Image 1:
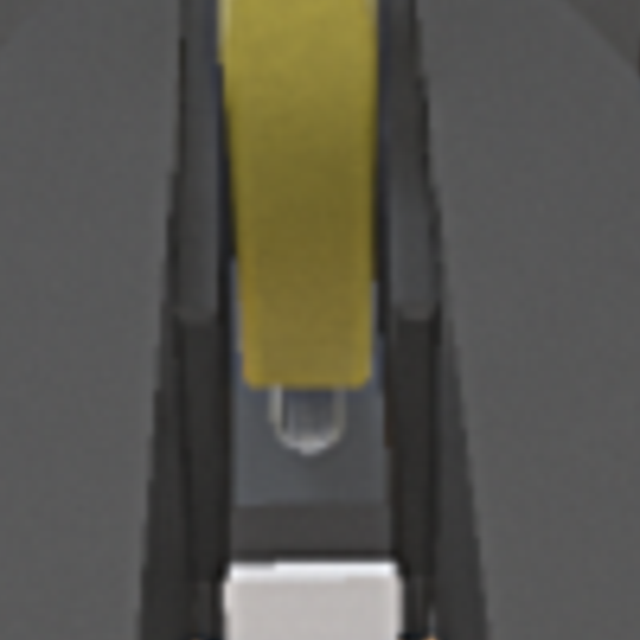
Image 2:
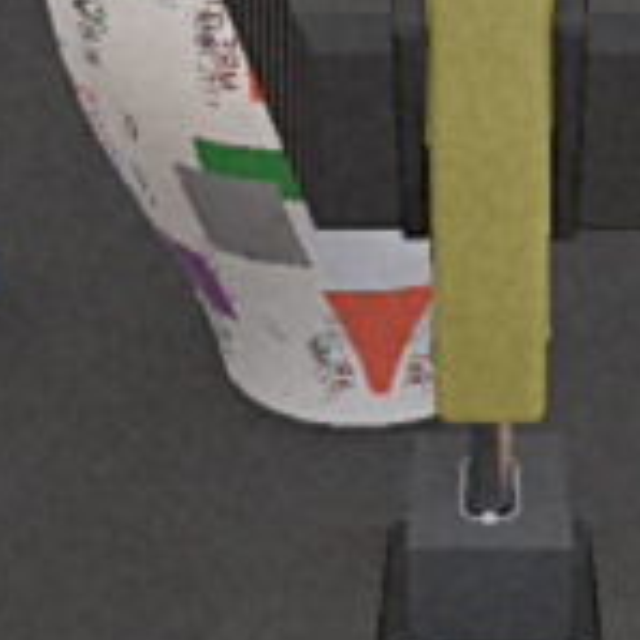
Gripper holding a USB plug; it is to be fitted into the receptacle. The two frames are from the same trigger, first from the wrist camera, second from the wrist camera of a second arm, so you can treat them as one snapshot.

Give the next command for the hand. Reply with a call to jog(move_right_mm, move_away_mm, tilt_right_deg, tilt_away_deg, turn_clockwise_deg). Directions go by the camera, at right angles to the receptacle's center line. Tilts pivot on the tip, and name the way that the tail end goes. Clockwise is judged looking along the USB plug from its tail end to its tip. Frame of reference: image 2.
jog(0.0, 0.1, 0, 0, 0)
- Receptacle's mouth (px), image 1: (307, 374)
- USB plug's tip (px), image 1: (307, 372)
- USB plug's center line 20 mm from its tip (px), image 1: (303, 181)
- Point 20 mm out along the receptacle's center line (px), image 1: (303, 184)
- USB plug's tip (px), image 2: (489, 485)
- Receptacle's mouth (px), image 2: (489, 487)
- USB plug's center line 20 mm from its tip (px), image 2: (489, 193)
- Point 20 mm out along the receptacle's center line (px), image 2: (489, 196)
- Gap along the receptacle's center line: 0.2 mm
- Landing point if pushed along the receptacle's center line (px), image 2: (489, 487)
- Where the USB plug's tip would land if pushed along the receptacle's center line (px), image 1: (307, 373)
